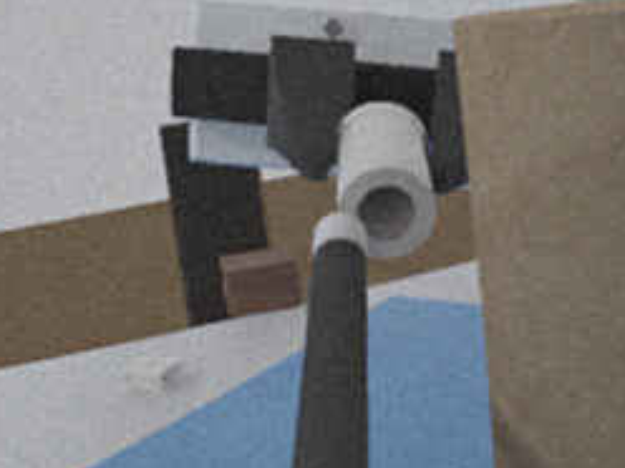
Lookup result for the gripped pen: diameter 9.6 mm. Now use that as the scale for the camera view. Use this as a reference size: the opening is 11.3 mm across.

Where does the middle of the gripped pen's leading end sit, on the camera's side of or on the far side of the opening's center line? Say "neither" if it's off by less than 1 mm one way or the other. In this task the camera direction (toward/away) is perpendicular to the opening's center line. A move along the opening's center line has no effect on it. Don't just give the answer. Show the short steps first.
Leading end at (340, 234), opening at (386, 213)
Gap along the axis ≈ 0.2 mm
Pushed straight in, it lands at (340, 233)
Its miss has a component of 18.5 px away from the camera
Scale that way ≈ 4.93 px/mm
Offset = 18.5 / 4.93 = 3.8 mm
=> far side

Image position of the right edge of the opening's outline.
(416, 212)

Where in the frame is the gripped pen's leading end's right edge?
(360, 233)

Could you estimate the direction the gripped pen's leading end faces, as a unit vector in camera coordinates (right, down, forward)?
[0.11, -0.35, 0.93]

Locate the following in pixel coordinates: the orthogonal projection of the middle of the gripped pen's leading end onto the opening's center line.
(386, 214)
